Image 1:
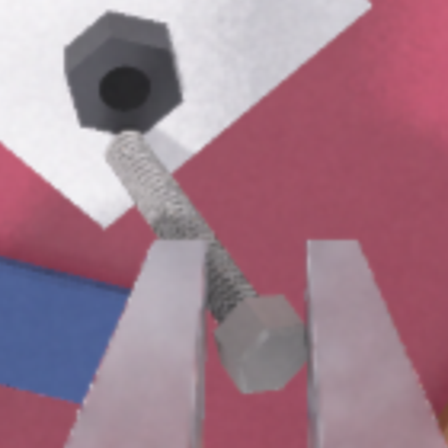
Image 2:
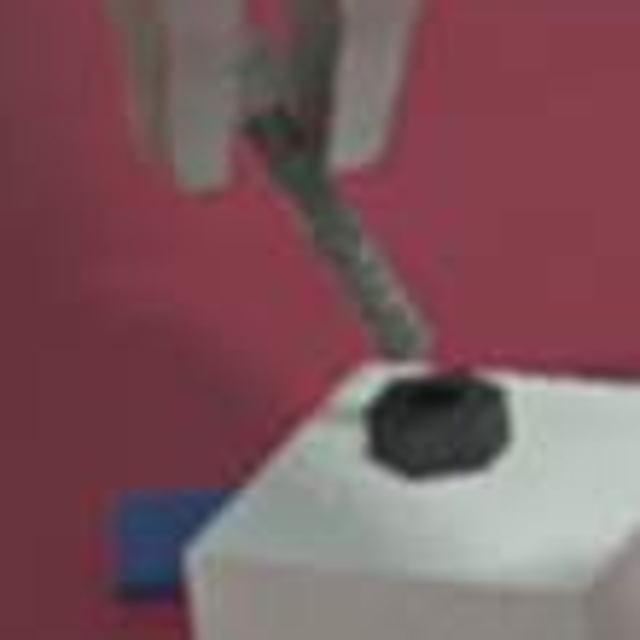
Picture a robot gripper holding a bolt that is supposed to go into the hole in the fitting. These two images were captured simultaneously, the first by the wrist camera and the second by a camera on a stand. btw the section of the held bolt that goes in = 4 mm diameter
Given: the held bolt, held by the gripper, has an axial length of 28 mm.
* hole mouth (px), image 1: [124, 88]
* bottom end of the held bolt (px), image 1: [123, 147]
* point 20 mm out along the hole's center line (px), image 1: [136, 227]
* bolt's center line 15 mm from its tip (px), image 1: [199, 255]
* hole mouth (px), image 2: [435, 397]
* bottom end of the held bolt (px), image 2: [408, 351]
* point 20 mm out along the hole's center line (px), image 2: [406, 153]
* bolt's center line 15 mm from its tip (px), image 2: [311, 195]
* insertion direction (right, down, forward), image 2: [0.02, 0.87, 0.49]
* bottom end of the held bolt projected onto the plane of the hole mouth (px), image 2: [410, 373]
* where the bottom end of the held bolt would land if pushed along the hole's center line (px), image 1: [122, 136]
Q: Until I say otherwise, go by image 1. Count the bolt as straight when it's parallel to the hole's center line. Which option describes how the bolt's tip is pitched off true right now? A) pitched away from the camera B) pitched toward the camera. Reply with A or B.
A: B
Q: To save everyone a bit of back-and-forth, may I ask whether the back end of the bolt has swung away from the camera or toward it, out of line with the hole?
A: Away
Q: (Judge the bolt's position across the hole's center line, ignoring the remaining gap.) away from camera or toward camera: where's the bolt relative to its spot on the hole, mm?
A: away from camera, 4.9 mm
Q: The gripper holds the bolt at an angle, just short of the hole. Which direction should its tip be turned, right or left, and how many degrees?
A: Right, 21 degrees
